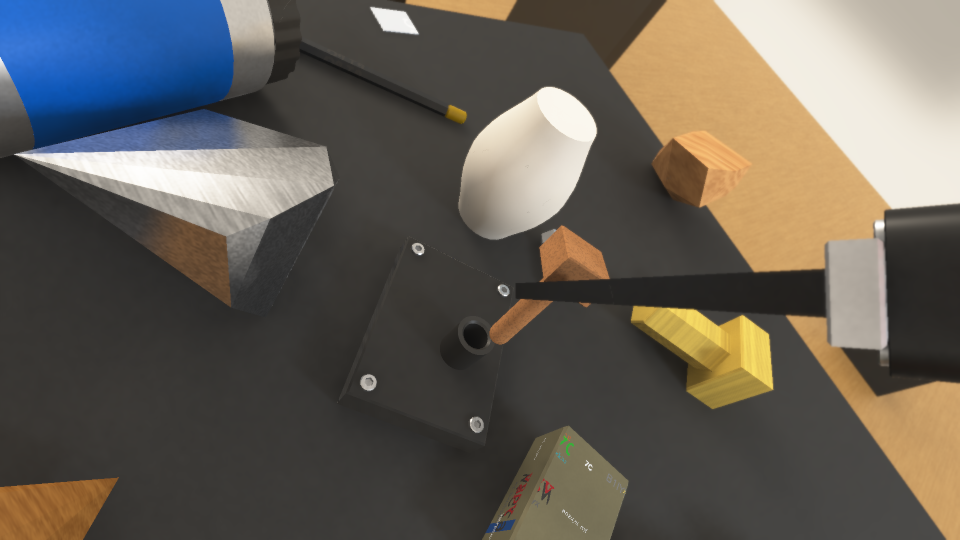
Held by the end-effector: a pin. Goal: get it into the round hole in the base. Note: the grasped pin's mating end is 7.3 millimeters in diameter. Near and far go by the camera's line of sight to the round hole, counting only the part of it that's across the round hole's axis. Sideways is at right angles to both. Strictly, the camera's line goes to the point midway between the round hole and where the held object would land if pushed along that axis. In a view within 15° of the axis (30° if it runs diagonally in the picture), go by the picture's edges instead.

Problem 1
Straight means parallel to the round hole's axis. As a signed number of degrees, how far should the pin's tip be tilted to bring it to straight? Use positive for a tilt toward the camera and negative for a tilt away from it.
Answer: -17.4°

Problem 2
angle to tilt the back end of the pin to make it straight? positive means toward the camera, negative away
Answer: +17.4°

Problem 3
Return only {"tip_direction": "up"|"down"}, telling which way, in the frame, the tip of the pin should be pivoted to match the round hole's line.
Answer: {"tip_direction": "up"}

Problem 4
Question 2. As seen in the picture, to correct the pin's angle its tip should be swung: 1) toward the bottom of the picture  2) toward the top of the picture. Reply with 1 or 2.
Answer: 2

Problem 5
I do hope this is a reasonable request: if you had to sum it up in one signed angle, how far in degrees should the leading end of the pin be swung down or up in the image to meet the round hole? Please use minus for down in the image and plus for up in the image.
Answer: +3.2°

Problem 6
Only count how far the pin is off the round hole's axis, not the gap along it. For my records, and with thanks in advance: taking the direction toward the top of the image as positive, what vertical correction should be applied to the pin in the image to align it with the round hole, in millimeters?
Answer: +4.8 mm
